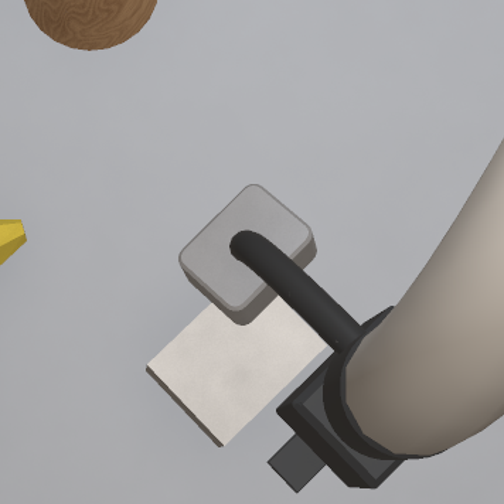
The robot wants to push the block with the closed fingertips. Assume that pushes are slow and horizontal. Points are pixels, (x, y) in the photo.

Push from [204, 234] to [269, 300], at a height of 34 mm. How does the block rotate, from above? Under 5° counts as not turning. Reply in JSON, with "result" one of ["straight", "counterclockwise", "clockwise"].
{"result": "clockwise"}
